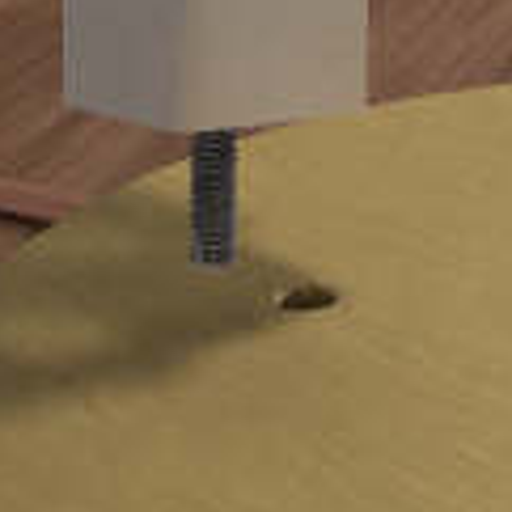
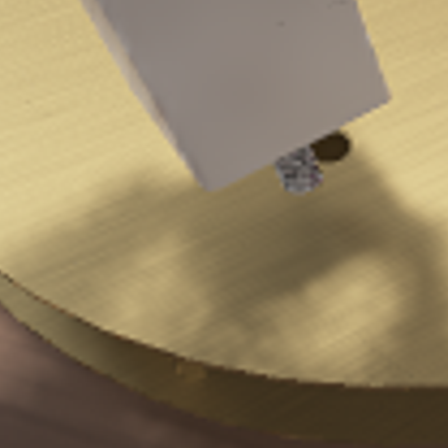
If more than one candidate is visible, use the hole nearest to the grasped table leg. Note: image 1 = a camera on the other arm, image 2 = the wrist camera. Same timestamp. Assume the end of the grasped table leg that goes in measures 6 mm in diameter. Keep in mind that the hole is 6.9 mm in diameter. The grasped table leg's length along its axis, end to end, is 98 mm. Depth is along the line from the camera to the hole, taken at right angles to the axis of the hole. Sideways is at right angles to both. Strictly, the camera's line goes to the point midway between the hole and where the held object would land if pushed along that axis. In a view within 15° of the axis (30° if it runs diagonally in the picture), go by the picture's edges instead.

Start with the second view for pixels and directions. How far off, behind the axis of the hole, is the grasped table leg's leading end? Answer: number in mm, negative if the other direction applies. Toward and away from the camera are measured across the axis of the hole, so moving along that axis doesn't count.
-10
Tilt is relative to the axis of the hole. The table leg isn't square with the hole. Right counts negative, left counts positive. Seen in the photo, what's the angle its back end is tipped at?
8°
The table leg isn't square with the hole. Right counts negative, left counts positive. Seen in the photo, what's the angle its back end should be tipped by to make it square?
-8°
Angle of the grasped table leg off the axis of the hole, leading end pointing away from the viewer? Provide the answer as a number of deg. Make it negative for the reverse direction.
-6
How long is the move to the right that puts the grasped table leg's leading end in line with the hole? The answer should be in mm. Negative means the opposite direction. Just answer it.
5
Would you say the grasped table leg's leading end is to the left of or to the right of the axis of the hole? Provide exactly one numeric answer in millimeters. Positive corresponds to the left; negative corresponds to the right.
5
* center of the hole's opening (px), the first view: (306,297)
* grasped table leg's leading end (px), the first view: (213,263)
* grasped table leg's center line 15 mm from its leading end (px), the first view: (213,142)
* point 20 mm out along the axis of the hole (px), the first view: (298,142)
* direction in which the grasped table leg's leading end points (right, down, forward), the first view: [0.00, 0.99, 0.12]
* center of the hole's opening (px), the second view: (327,144)
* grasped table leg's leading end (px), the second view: (303,180)
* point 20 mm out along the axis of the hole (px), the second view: (310,58)
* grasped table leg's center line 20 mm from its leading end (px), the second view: (259,87)
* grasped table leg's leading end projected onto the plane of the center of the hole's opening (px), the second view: (307,197)
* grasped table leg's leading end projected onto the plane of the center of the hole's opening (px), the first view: (215,296)
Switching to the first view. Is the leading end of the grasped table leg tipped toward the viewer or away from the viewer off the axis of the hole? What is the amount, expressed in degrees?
9° toward
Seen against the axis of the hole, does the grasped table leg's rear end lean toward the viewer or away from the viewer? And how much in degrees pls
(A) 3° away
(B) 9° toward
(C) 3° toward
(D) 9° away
D
